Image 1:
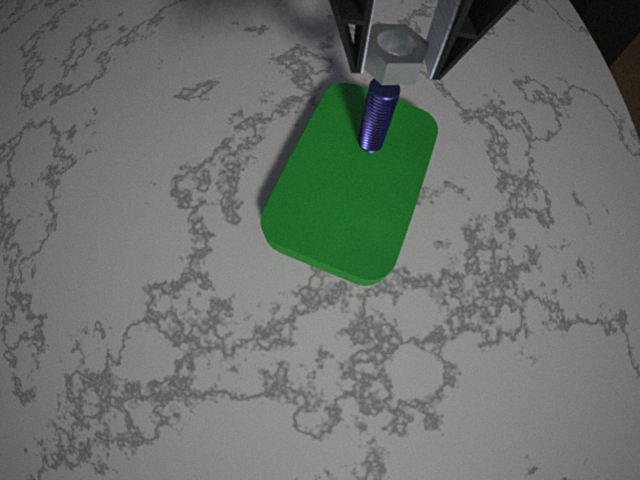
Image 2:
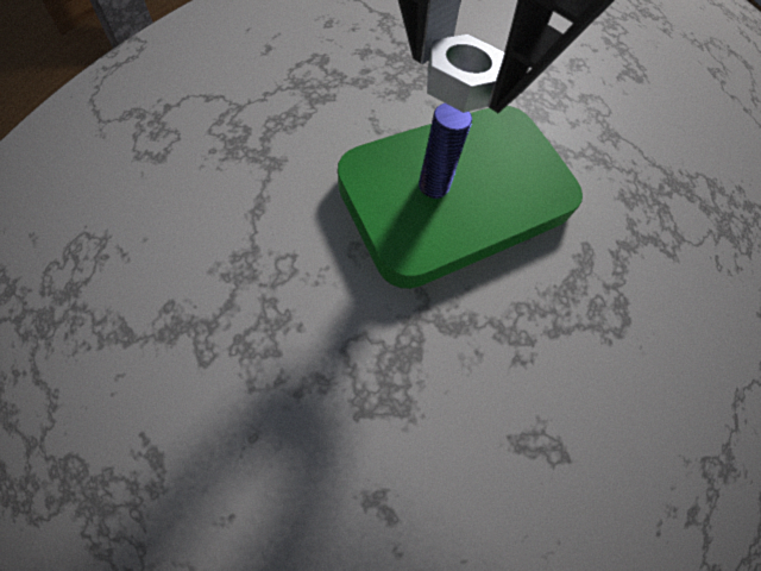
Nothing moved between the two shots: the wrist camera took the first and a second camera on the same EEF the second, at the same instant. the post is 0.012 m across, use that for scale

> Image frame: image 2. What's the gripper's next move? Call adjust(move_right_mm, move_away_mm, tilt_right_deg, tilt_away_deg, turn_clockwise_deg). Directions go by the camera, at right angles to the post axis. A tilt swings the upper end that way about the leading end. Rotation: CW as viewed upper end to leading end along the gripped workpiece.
adjust(-0.1, -0.2, 0, 0, 0)
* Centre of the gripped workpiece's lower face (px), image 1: (391, 64)
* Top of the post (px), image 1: (385, 86)
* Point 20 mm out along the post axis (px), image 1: (395, 47)
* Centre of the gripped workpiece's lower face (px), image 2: (461, 85)
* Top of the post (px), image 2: (453, 115)
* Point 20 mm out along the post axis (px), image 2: (467, 64)
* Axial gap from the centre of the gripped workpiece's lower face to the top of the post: 12.1 mm
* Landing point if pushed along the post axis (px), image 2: (453, 115)
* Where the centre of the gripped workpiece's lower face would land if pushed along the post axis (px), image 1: (385, 87)

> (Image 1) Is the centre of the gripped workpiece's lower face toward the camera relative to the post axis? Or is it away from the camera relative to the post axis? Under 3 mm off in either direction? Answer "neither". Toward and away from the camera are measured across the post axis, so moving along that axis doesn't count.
neither
